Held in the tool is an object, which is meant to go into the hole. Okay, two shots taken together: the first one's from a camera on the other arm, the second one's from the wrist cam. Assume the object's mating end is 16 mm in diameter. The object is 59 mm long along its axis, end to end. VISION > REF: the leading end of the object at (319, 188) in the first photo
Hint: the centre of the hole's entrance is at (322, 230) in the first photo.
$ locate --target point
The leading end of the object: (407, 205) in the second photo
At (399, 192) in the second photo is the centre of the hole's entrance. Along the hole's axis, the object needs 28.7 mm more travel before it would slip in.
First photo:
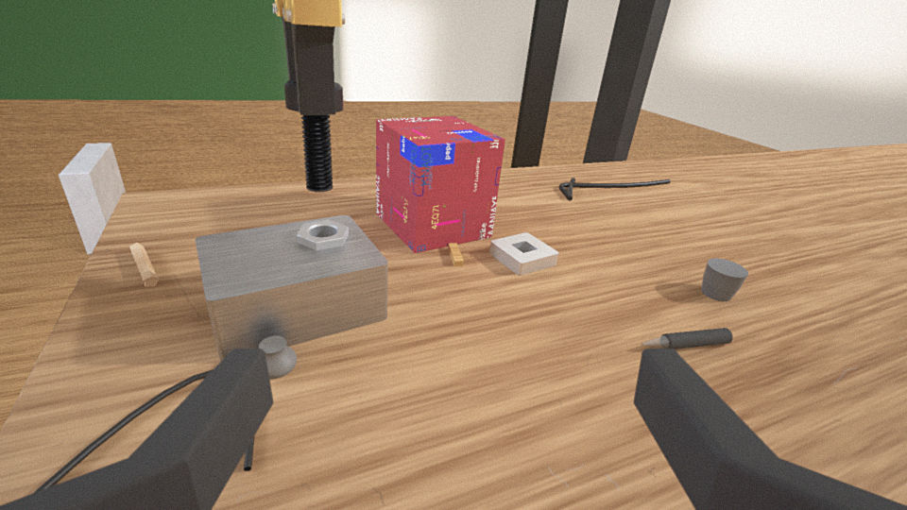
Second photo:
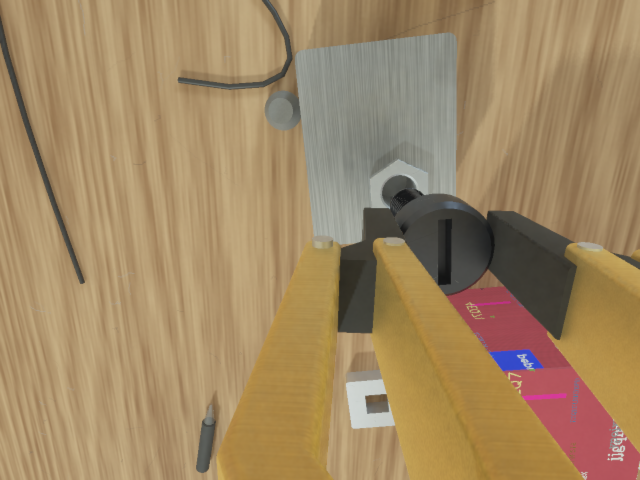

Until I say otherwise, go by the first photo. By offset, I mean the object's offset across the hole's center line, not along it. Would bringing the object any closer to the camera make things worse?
Yes

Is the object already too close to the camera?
Yes

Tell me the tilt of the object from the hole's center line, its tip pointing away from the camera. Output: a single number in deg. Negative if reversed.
-1

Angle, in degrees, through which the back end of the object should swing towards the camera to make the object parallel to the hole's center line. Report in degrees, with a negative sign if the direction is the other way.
1
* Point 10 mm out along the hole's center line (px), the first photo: (321, 215)
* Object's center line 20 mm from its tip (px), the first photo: (317, 155)
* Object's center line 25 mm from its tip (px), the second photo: (420, 221)
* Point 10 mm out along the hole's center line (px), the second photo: (402, 197)
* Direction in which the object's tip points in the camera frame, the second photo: [0.03, -0.33, 0.94]
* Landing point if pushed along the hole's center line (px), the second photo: (398, 192)
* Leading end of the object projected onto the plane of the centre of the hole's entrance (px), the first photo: (322, 230)

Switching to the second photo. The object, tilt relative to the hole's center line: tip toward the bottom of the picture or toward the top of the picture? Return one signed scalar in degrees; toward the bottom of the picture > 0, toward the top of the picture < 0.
-1

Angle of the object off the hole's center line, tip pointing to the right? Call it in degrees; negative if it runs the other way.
-1
